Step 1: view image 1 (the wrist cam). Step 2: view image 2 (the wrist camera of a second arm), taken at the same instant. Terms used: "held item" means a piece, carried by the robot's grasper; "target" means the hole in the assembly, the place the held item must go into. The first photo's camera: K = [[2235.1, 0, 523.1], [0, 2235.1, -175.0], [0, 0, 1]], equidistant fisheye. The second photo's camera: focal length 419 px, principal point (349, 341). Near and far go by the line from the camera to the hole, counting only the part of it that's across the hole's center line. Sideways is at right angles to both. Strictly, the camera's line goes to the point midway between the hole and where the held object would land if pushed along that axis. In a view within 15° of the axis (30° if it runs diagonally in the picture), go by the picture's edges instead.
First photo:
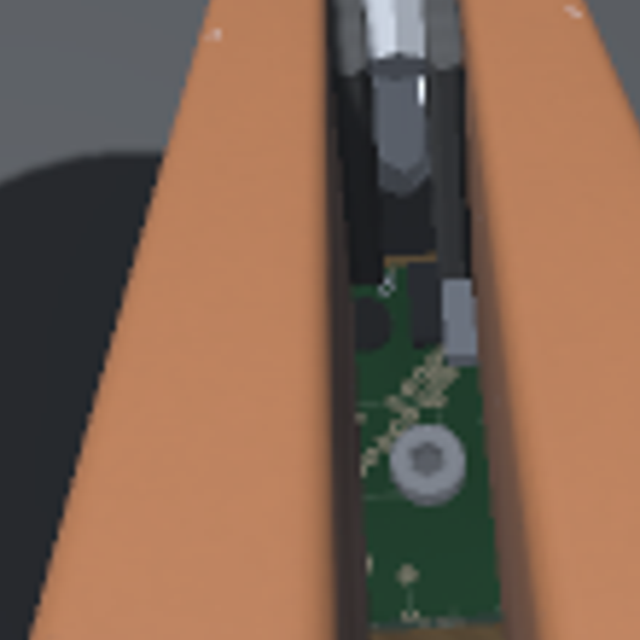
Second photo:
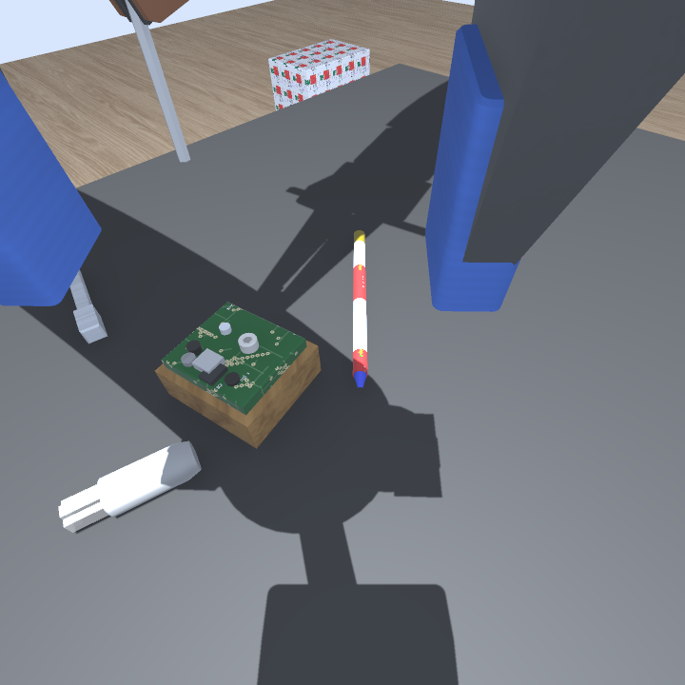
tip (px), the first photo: (403, 151)
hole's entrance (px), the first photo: (427, 457)
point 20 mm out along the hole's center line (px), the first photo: (424, 407)
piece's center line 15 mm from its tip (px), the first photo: (397, 72)
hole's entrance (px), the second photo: (247, 339)
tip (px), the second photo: (184, 160)
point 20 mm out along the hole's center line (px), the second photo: (237, 307)
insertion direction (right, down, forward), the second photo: [0.02, 0.65, 0.76]
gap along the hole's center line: 84 mm
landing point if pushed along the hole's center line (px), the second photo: (244, 342)
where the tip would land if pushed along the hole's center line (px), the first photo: (422, 440)
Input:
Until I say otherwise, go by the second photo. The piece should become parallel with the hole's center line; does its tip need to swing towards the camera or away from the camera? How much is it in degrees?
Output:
0.0°
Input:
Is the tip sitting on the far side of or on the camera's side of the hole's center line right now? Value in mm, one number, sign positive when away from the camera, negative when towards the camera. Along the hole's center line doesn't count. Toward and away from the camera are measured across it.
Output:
-2
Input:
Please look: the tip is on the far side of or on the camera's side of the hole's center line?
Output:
camera's side
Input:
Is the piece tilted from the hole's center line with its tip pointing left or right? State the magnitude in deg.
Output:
0.0°
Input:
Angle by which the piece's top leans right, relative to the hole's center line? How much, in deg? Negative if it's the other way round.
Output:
0.0
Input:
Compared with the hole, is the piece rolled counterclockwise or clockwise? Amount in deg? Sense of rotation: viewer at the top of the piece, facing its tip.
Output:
Hard to tell from this view: somewhere between 24.0° clockwise and 14.0° counterclockwise. I'd look again from closer, or from another side.
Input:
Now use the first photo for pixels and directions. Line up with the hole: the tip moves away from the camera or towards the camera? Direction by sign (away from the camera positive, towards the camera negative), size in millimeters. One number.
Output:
-2
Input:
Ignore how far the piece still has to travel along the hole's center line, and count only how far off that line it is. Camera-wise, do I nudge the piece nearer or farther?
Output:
nearer
